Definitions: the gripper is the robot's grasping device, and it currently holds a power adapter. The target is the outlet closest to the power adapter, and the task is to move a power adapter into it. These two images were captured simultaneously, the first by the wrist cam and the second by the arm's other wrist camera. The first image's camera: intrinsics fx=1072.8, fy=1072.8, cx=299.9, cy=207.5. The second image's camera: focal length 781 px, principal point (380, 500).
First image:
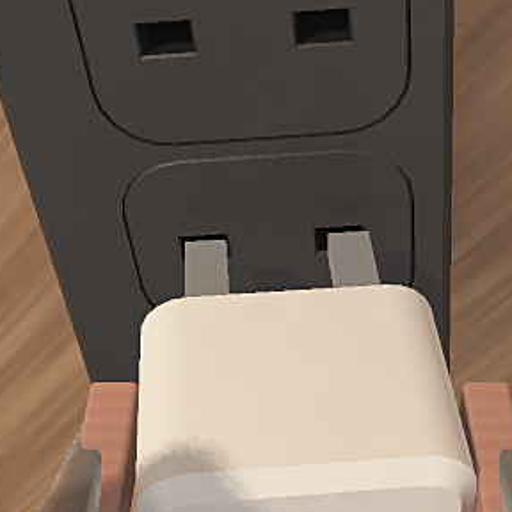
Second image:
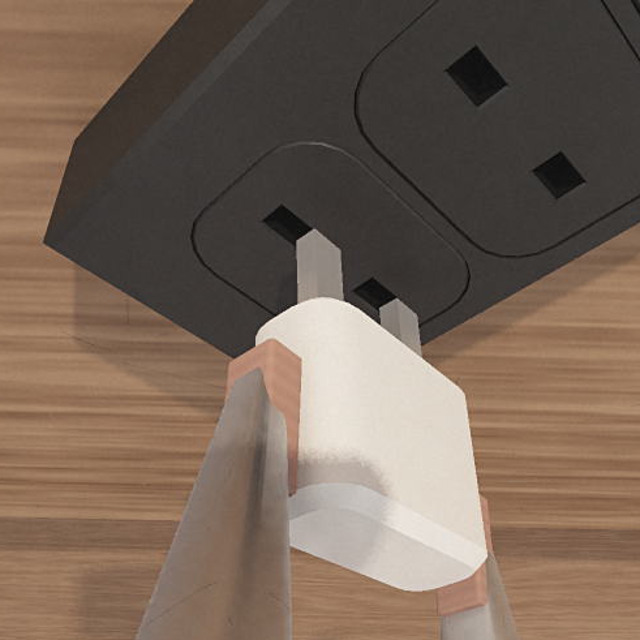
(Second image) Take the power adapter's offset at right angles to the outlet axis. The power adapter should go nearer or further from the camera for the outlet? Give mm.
Further, 3.0 mm.

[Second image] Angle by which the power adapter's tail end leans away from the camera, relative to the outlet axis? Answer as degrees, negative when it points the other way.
2.4

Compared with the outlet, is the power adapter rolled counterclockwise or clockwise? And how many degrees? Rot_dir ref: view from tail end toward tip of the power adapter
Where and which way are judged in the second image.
clockwise, 4.7°

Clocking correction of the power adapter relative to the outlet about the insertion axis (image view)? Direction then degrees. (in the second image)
CCW 4.7 deg

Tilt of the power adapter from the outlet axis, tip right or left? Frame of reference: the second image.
left

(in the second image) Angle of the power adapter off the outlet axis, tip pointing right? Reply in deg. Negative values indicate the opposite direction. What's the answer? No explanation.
-4.8
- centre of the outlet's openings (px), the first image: (272, 244)
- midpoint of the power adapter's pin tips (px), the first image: (277, 244)
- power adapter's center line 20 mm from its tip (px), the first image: (287, 336)
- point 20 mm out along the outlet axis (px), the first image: (270, 335)
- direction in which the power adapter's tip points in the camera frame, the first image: [-0.09, -0.62, 0.78]
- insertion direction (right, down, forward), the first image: [0.00, -0.65, 0.76]
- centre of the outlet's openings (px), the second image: (334, 264)
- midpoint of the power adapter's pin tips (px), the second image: (360, 278)
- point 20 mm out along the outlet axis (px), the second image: (329, 350)
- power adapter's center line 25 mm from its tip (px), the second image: (369, 398)
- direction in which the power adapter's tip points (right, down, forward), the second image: [-0.07, -0.89, 0.44]
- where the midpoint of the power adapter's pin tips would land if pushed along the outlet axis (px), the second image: (361, 252)
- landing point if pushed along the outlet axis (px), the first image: (277, 218)

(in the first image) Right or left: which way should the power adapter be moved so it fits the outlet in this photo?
left
